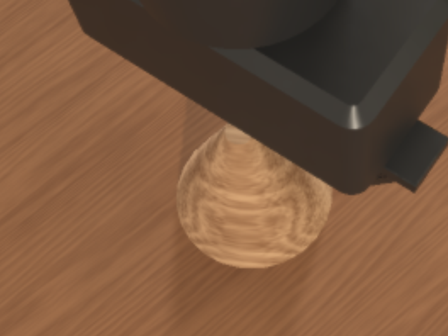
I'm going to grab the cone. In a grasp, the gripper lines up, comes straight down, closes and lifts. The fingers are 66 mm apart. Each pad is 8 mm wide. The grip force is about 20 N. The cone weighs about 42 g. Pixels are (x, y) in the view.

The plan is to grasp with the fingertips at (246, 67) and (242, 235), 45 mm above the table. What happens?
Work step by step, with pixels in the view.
Way in: clear.
The fingers overlap it by 13 mm from their tips.
Width at the pads: 20 mm
Once gripped, the pads press on it about 25° from head-on.
Weight: about 42 g
Center of mass: (250, 177), 0 mm horizontally from the middle of where it's gripped
The pads can hold that.
Answer: It's held firmly, and lifts cleanly.
